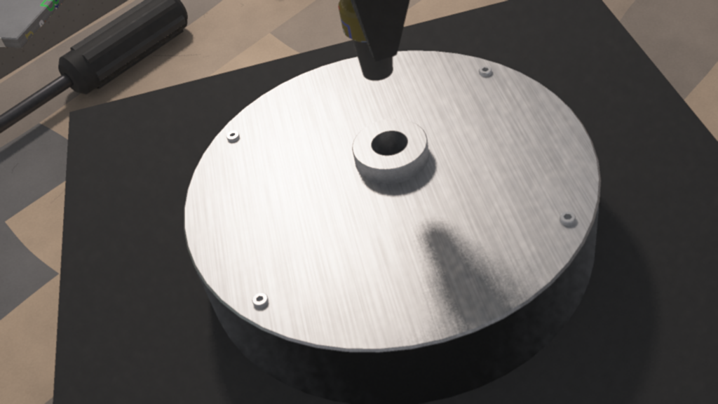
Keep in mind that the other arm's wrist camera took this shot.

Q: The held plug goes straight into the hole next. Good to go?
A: Yes. It's lined up and straight, so slide it straight in.

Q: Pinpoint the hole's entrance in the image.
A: (389, 143)

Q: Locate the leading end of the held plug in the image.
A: (377, 71)

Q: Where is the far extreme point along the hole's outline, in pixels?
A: (387, 130)

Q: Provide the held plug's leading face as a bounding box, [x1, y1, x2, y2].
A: [362, 61, 393, 81]

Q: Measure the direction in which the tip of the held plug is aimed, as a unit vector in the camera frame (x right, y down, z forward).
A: [0.15, 0.68, 0.71]

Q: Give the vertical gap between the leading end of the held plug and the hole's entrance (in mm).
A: 31.2

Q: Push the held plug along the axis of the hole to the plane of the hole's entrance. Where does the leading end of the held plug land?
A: (389, 142)

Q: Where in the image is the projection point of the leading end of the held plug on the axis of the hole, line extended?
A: (377, 71)
